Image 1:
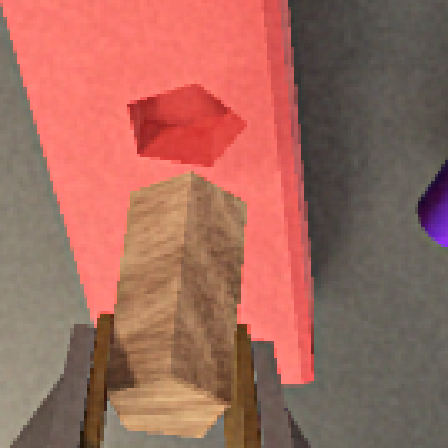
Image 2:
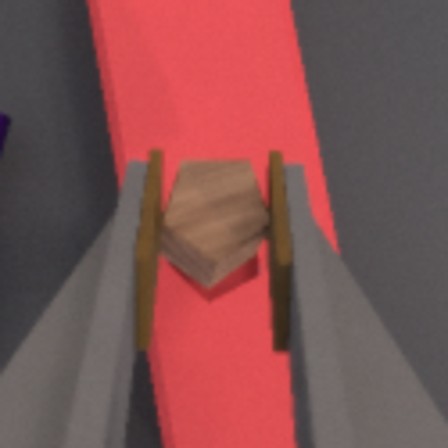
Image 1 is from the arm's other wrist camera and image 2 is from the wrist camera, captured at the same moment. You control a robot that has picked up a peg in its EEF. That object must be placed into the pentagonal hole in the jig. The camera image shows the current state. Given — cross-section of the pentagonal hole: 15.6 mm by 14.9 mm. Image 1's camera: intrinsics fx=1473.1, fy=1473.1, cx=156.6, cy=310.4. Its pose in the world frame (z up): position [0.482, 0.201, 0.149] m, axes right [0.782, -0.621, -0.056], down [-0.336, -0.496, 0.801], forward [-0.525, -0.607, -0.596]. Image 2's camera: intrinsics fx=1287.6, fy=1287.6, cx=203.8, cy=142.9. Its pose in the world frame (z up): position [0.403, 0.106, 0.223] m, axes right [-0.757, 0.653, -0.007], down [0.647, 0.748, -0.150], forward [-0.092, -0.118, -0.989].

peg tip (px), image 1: (188, 206)
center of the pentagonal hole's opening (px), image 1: (184, 127)
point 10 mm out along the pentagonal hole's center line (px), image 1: (180, 186)
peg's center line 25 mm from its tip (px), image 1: (169, 381)
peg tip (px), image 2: (207, 238)
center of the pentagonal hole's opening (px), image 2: (215, 251)
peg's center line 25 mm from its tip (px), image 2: (214, 210)
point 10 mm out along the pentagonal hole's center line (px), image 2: (215, 247)
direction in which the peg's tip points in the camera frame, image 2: [-0.03, 0.22, 0.98]
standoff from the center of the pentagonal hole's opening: 12.2 mm
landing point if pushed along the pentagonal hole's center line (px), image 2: (208, 244)
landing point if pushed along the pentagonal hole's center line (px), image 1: (192, 134)
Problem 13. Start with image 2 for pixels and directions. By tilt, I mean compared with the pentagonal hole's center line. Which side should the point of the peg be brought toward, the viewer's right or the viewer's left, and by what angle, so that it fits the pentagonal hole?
The viewer's right, 2°
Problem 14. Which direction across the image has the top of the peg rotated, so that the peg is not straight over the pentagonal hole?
Right
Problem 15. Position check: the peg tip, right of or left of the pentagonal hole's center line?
left
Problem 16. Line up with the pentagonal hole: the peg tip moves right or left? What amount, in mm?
right, 1.2 mm
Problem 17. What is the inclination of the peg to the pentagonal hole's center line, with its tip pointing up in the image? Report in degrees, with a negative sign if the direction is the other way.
-4
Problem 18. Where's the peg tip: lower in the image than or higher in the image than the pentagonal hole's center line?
higher
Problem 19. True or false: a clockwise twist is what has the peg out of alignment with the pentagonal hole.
False
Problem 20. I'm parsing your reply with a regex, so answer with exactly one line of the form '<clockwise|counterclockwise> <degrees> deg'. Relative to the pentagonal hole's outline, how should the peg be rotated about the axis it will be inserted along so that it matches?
clockwise 8 deg
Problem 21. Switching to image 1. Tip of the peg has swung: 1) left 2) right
2
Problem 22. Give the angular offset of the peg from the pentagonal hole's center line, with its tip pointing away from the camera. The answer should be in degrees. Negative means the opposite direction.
-4
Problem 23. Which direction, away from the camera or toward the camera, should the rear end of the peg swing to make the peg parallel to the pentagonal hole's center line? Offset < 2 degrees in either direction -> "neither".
toward
